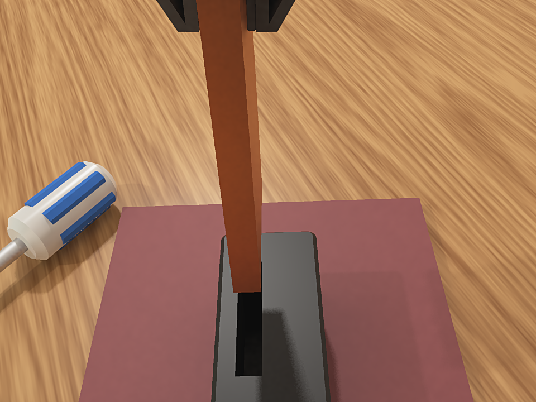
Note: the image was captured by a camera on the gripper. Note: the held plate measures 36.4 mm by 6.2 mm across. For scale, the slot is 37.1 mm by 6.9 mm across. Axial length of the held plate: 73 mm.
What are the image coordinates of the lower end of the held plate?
(248, 232)
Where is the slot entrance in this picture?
(249, 314)
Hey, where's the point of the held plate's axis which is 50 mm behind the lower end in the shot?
(233, 54)
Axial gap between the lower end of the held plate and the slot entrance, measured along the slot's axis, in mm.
28.1 mm
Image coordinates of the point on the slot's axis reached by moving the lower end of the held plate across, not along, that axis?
(242, 247)
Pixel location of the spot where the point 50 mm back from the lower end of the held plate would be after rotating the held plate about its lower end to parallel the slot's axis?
(233, 54)
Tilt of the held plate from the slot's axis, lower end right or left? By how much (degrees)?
0°
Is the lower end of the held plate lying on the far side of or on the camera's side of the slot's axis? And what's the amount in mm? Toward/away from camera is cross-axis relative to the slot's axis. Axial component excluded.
far side, 4.6 mm
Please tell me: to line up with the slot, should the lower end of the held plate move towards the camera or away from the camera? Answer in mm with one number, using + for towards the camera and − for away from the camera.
+4.6
